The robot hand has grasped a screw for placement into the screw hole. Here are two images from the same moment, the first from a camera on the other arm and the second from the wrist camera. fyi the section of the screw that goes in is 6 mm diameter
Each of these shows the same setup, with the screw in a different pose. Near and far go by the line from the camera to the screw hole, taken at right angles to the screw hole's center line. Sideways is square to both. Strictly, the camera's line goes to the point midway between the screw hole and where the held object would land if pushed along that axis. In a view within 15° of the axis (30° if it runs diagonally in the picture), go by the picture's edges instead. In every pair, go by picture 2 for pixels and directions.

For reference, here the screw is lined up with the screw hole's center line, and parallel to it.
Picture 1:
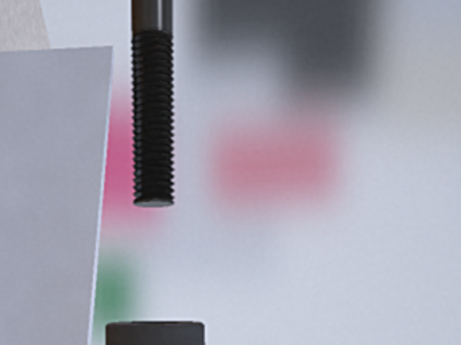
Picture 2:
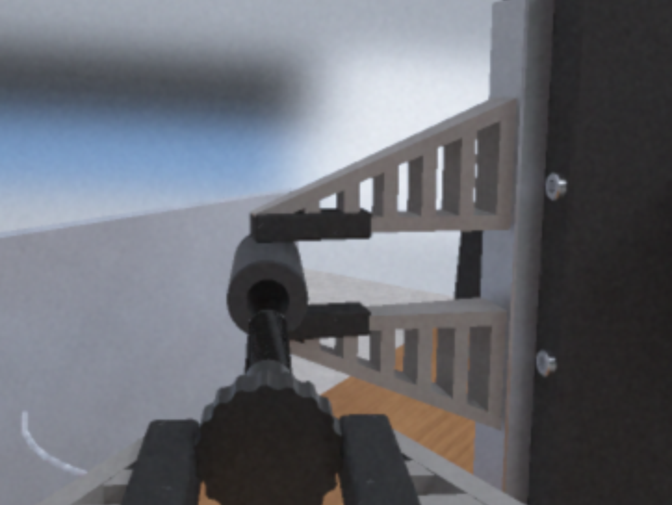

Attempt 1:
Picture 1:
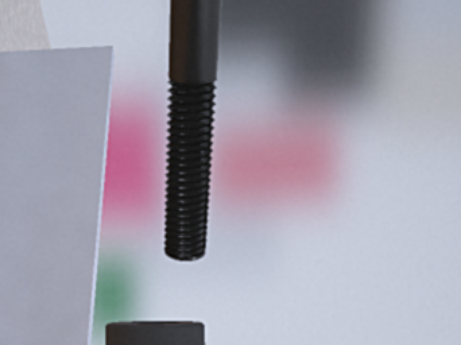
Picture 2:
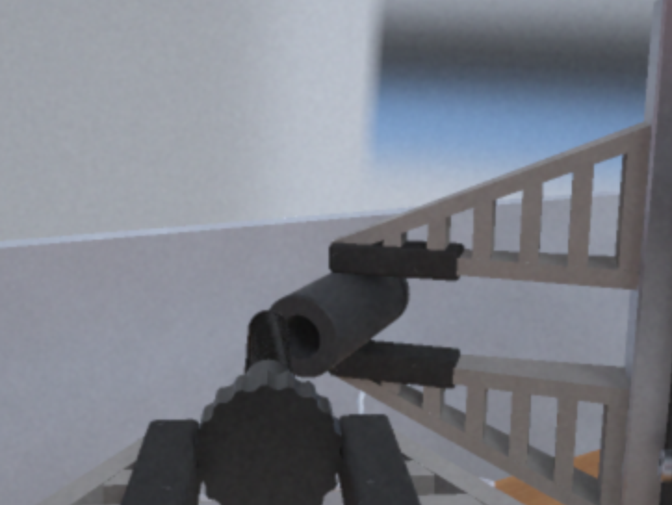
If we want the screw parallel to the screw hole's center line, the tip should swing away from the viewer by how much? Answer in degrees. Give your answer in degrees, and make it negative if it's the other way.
-26
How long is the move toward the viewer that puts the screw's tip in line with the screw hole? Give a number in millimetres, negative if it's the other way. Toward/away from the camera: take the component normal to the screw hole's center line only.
-2.2
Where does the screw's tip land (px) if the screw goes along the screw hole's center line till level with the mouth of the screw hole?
[298, 311]

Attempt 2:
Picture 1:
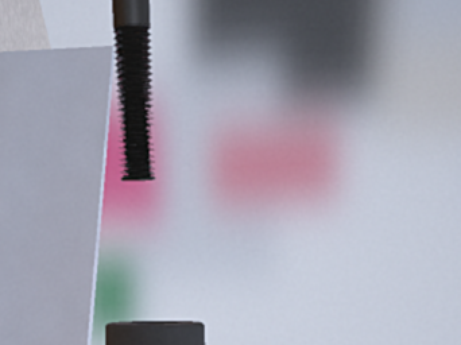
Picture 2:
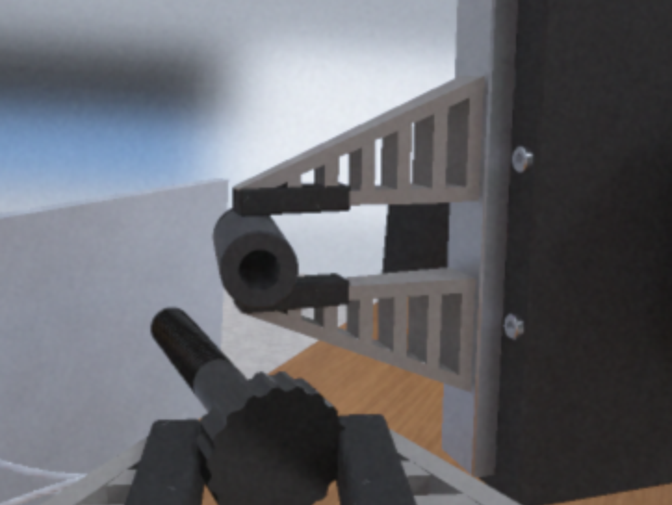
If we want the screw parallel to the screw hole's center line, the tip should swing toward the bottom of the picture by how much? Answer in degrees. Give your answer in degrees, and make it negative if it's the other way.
1
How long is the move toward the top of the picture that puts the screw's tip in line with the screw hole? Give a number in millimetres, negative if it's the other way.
2.6
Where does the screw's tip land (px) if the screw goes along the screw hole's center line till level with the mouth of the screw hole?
[171, 287]
